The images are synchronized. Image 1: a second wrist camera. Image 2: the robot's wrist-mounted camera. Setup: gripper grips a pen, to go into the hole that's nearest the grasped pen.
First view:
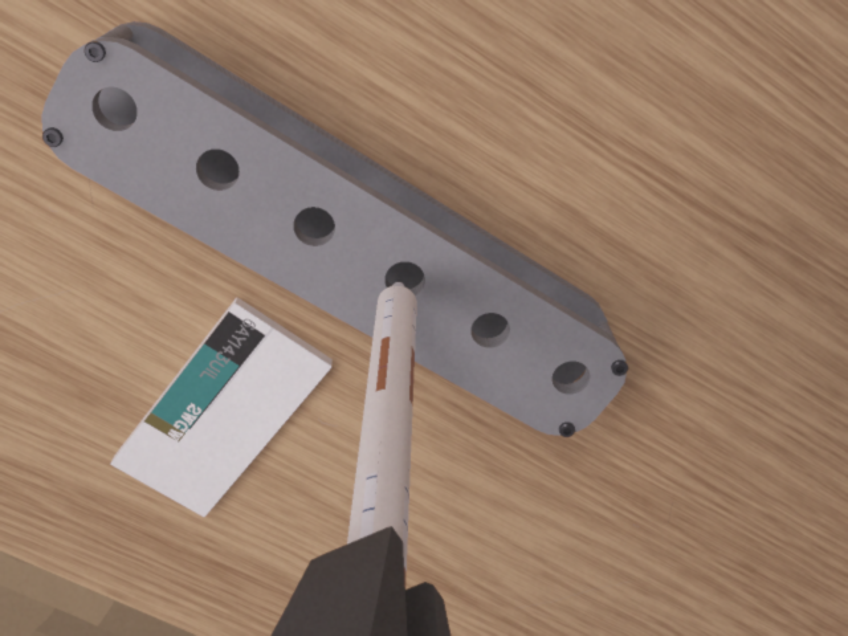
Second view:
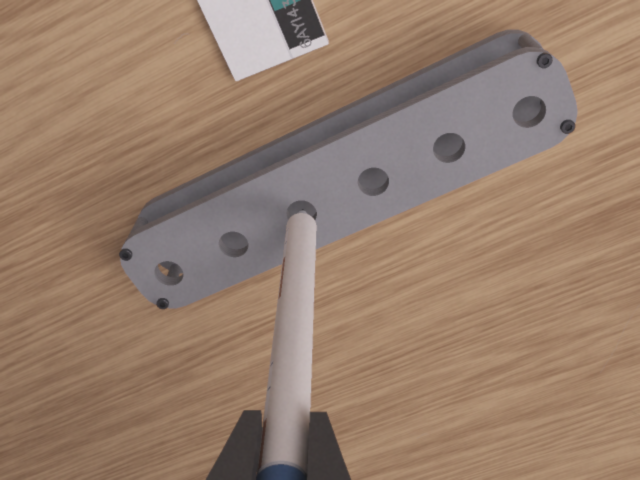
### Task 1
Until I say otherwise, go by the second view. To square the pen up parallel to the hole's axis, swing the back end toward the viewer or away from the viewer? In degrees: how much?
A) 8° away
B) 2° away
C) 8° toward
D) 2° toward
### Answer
B

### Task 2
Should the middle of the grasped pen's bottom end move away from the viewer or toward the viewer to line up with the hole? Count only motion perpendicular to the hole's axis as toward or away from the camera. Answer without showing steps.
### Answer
Away

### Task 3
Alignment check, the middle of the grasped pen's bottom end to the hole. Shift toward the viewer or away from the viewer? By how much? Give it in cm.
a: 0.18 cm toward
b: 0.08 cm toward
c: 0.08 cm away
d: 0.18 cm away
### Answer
d

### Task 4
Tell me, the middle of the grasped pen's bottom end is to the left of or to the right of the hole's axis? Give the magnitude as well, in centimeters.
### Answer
Right, 0.03 cm
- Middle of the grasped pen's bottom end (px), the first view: (398, 281)
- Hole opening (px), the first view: (405, 280)
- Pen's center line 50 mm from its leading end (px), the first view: (391, 370)
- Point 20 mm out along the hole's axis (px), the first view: (405, 310)
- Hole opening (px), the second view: (301, 214)
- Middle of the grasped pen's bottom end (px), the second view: (302, 210)
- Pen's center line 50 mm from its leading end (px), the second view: (297, 276)
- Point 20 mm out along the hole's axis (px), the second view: (299, 240)
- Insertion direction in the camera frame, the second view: [0.01, -0.49, 0.87]
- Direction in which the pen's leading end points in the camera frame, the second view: [0.01, -0.45, 0.89]
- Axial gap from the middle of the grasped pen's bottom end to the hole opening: 0.02 cm
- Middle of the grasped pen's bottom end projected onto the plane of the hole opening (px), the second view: (302, 210)
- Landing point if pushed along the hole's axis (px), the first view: (398, 281)

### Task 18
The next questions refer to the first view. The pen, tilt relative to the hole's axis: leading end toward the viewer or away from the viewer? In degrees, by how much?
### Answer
Toward, 1°

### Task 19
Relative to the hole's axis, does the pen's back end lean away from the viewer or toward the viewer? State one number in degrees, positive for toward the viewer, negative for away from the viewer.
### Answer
-1
